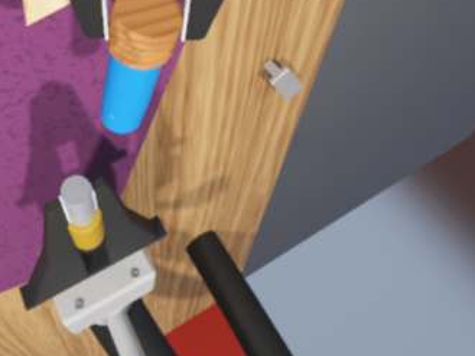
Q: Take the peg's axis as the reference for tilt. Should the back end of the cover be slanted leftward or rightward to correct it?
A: It should be slanted leftward.

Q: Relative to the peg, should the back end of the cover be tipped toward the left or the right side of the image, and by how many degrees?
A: Toward the left side, 8 degrees

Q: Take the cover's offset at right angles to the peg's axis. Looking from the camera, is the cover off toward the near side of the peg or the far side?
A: Far side

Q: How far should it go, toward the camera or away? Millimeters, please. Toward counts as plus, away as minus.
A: +25.9 mm

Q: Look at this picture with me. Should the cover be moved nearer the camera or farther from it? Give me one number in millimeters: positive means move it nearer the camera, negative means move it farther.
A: +25.9 mm

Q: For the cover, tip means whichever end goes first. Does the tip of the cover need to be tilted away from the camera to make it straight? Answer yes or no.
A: no

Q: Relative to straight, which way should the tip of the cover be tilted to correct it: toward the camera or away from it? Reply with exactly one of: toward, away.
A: toward

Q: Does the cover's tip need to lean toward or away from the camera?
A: It needs to lean toward the camera.

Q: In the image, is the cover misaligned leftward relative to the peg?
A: No

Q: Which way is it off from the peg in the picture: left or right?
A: Right
